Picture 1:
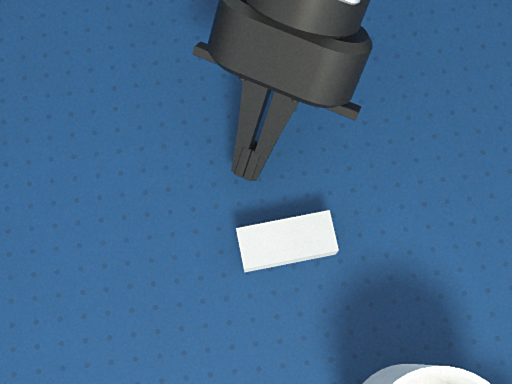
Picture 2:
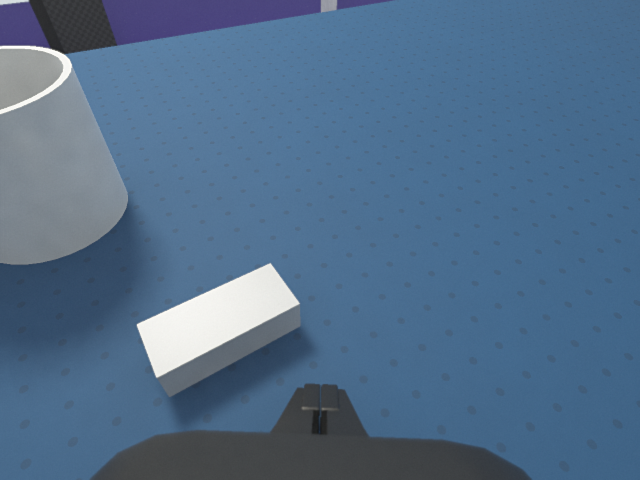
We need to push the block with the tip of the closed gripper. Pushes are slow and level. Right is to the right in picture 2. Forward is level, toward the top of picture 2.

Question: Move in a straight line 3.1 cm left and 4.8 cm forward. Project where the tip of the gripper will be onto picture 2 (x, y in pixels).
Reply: [254, 298]

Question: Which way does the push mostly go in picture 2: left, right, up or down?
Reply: up

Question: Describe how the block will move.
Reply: It slides, and turns counterclockwise by about 40° (seen from above).
